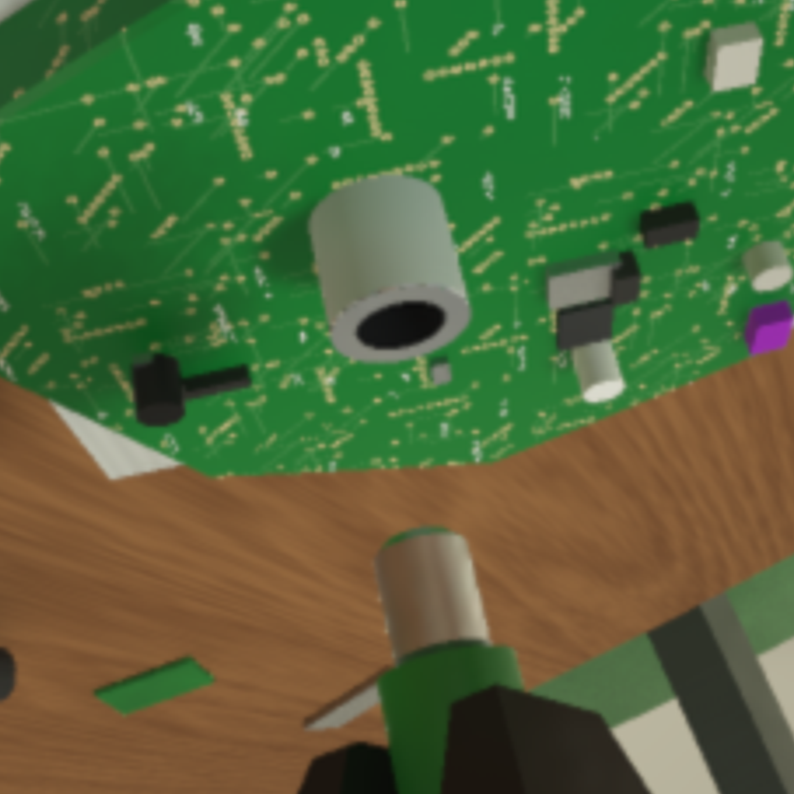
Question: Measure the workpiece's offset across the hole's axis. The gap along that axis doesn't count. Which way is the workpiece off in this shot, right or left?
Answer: It's off to the left.
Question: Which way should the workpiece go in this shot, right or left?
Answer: It should go right.
